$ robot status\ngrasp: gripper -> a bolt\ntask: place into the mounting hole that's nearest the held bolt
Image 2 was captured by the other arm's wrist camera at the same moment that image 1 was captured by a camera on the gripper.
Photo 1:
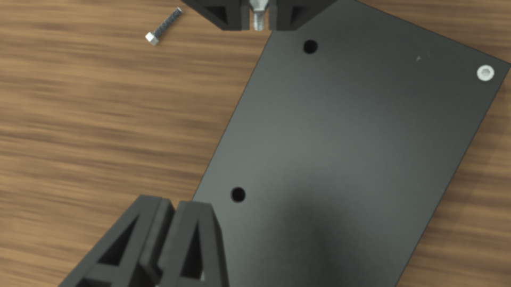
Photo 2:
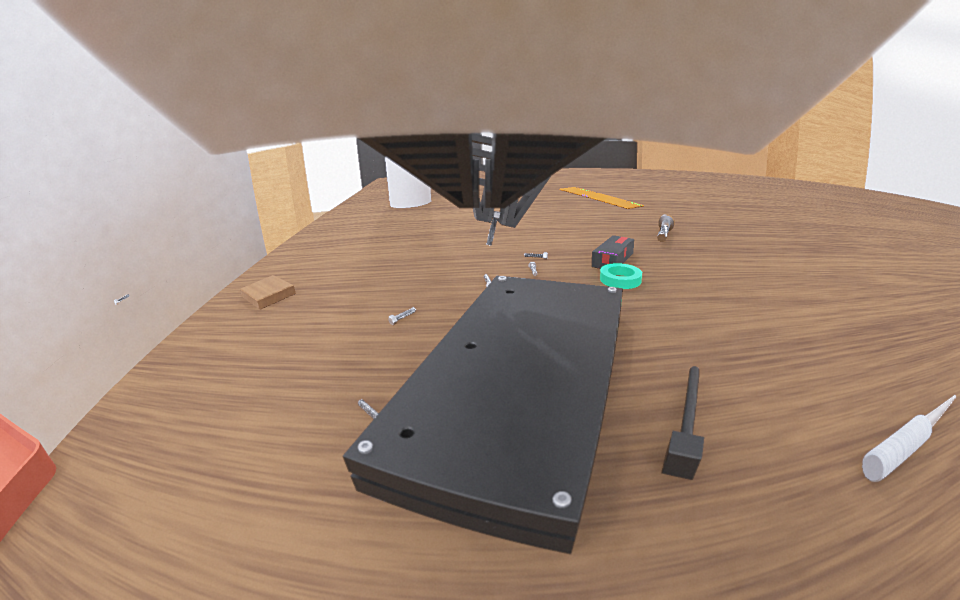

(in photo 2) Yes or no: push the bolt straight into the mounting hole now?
No. Tilt the bolt's upper end 15.1° to the left and 9.0° nearer to the camera, pivoting on its tip. Shift the bolt 9.5 mm to the right. Then guide it straight in.
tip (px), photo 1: (258, 25)
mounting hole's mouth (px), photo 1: (310, 46)
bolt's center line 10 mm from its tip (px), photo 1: (258, 11)
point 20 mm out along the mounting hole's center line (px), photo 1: (296, 31)
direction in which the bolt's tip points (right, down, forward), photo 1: [0.00, 0.16, 0.99]
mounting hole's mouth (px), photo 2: (509, 291)
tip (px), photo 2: (489, 244)
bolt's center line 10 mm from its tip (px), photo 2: (493, 225)
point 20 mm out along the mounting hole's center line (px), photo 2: (508, 254)
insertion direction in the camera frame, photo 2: [0.05, 0.90, 0.43]
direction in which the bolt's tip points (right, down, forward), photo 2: [-0.21, 0.94, 0.28]
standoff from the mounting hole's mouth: 25.8 mm
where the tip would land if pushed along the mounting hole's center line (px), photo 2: (491, 292)
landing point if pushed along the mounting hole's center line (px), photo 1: (281, 45)
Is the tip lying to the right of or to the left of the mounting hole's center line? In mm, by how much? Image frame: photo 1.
left, 9.5 mm
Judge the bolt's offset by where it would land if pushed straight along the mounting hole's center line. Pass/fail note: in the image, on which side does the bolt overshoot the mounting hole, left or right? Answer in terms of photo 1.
Left
